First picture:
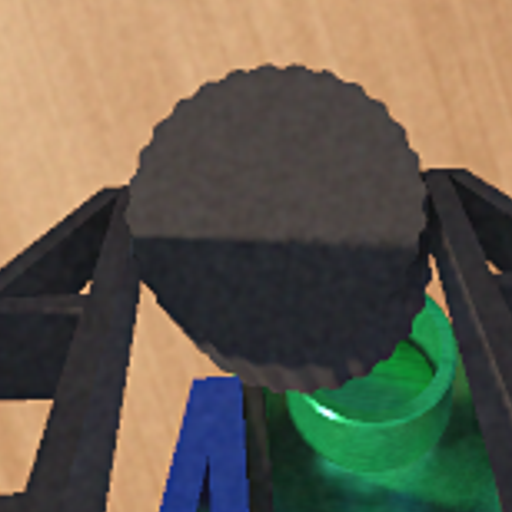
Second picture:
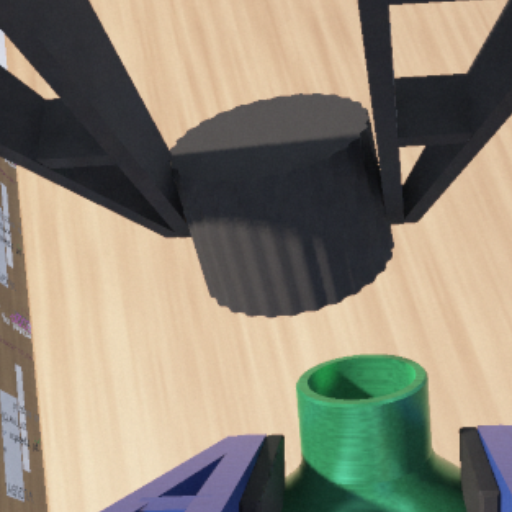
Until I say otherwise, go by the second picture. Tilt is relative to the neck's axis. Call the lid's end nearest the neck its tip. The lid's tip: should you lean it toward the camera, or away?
toward
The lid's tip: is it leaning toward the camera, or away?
away
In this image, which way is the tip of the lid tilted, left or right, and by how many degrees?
Right, 7 degrees
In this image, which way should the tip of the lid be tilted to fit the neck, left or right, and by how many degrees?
Left, 7 degrees
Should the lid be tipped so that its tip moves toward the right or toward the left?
Its tip should move toward the left.
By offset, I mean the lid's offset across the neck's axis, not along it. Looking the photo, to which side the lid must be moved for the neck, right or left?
Right
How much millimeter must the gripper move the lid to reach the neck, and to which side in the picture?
6.5 mm to the right
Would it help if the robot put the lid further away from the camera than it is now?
No
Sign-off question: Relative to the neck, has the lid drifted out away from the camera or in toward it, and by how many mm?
Out away from the camera, 0.9 mm
